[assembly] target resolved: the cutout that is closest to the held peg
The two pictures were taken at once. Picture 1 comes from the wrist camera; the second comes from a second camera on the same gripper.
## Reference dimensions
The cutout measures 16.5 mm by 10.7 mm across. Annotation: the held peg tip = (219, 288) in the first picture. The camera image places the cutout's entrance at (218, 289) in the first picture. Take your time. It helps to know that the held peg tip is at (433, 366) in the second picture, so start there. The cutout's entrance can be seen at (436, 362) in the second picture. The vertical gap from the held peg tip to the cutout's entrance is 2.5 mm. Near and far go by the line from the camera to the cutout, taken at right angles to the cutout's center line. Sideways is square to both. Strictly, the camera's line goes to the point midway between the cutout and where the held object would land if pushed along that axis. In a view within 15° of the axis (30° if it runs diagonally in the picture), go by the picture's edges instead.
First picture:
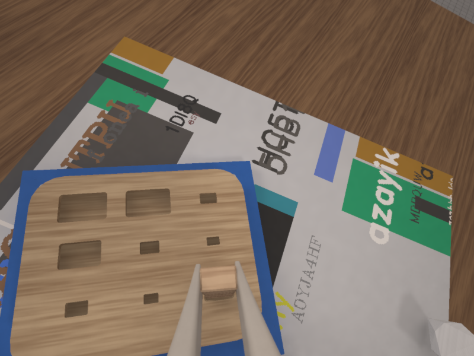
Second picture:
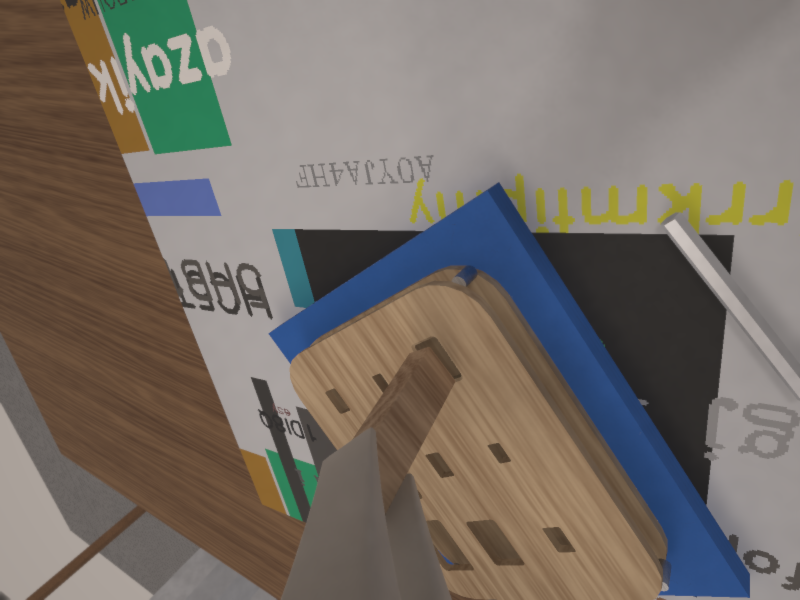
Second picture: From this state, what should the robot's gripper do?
Tilt the held peg's back end 7.1 degrees left and 2.7 degrees to the near side, pivoting on its tip. Roll it 3.6 degrees counterclockwise, as seen from its back end. Then slide it straight in.
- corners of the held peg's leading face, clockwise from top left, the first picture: (206, 282), (230, 280), (231, 295), (207, 297)
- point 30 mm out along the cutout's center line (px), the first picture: (225, 283)
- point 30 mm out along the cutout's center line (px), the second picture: (390, 416)
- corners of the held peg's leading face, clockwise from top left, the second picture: (412, 353), (430, 347), (454, 379), (435, 384)
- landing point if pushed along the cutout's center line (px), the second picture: (436, 362)
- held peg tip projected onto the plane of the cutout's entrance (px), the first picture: (218, 289)
